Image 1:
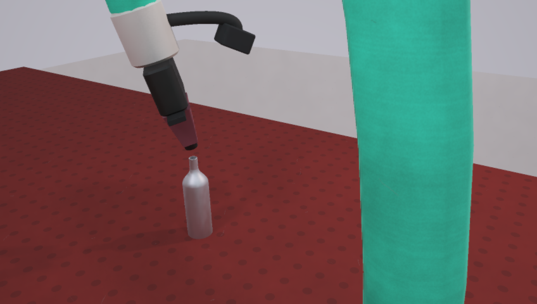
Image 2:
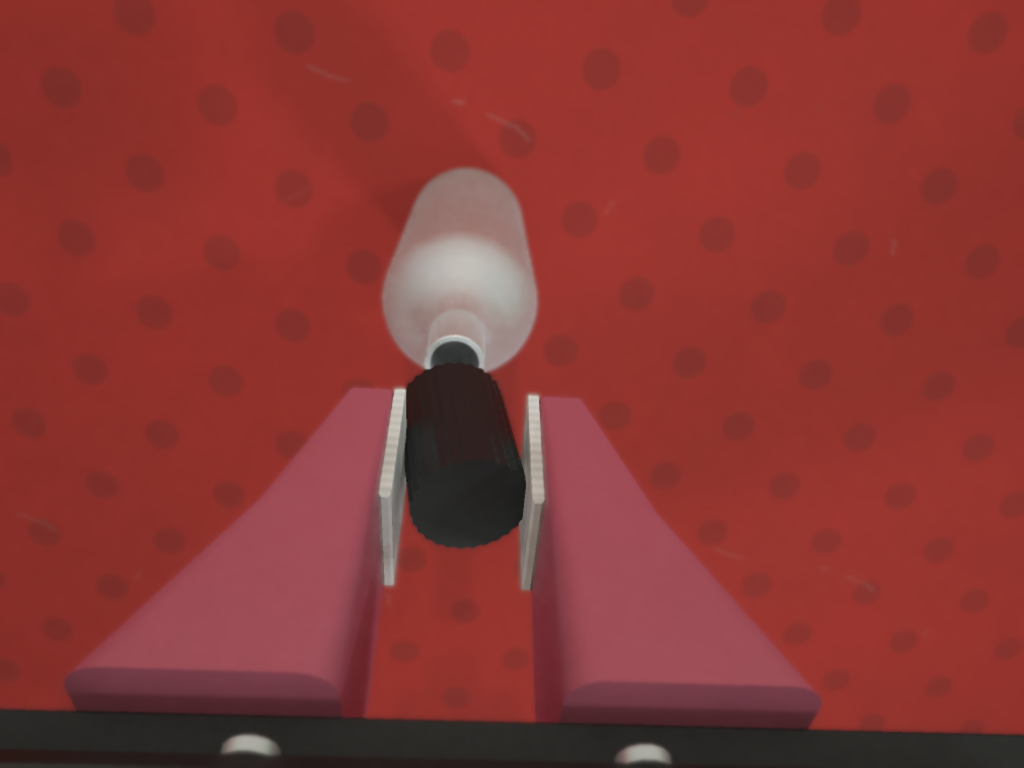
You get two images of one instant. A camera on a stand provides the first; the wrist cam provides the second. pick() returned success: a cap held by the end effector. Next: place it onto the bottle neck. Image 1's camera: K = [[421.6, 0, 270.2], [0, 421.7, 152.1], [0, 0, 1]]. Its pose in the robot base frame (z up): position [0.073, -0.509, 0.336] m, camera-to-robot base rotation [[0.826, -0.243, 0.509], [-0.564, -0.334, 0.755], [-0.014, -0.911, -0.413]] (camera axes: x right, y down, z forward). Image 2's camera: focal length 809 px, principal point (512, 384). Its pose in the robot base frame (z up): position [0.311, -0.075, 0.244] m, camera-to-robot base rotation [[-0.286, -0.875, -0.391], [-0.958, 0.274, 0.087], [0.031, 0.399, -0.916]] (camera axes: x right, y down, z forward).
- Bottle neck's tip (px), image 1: (193, 157)
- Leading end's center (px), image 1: (191, 146)
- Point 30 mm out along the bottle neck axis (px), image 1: (190, 135)
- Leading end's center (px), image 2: (451, 405)
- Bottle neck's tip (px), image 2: (454, 363)
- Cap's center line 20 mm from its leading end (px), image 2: (467, 491)
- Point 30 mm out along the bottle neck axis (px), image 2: (447, 443)
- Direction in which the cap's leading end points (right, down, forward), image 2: [-0.17, -0.57, 0.80]
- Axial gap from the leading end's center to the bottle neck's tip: 16 mm
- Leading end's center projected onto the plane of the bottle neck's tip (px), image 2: (454, 367)
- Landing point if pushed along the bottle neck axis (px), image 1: (192, 157)
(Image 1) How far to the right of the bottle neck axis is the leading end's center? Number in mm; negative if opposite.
-1
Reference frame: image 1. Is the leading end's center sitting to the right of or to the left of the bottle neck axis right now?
Left
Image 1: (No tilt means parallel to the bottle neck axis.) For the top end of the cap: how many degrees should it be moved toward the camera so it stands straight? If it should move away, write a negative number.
-9.6°
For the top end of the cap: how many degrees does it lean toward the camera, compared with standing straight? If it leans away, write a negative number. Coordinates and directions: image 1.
+9.6°
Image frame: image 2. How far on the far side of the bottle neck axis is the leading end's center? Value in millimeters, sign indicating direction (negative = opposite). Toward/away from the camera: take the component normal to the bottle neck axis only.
1
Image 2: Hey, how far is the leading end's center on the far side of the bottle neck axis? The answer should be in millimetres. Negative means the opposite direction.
1
